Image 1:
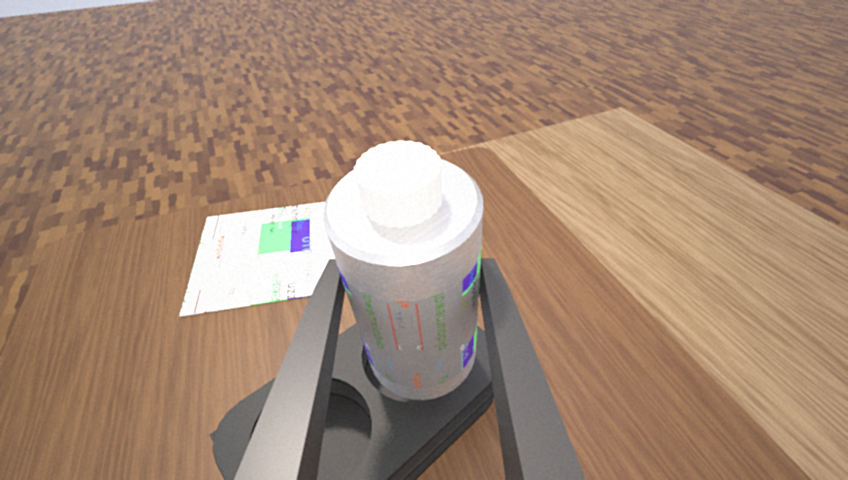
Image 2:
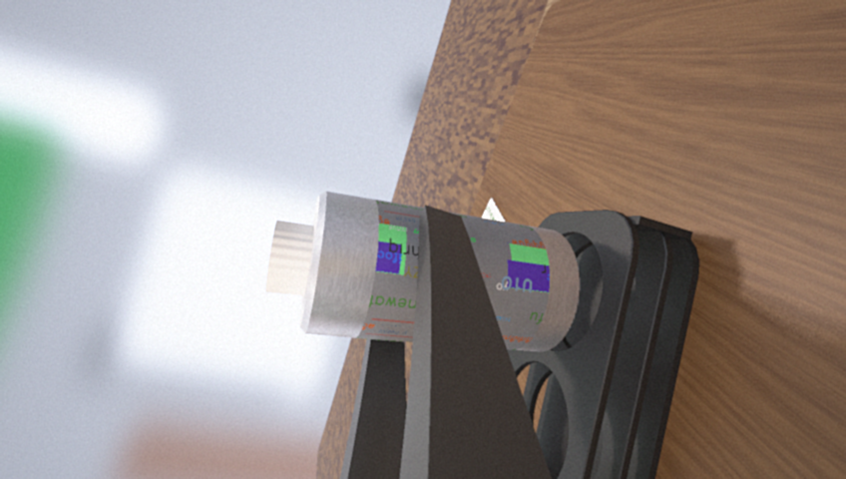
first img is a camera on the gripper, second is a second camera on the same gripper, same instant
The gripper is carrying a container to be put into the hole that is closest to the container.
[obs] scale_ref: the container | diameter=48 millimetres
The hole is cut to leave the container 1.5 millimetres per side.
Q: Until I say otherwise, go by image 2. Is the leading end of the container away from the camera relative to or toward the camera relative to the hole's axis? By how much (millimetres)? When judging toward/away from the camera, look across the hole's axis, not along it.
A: Toward, 8 mm
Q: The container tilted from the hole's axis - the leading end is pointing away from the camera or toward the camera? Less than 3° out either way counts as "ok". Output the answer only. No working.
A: ok
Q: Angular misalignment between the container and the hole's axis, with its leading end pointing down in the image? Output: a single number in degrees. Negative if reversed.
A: -5.1
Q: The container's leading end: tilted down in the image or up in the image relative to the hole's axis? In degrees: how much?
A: Up, 5.1°
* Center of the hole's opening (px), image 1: (414, 352)
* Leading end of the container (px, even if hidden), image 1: (422, 349)
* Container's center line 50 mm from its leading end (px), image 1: (413, 282)
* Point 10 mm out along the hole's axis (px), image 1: (413, 340)
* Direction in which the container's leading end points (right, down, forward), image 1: [0.06, 0.68, 0.73]
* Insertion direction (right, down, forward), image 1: [0.01, 0.74, 0.68]
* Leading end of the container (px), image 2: (543, 289)
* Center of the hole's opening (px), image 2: (560, 290)
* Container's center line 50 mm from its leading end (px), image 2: (424, 274)
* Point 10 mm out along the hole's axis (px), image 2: (539, 285)
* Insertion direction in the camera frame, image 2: [0.94, 0.23, 0.26]
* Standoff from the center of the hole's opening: 13 mm
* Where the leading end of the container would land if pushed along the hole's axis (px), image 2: (570, 295)
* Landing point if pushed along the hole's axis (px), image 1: (422, 364)
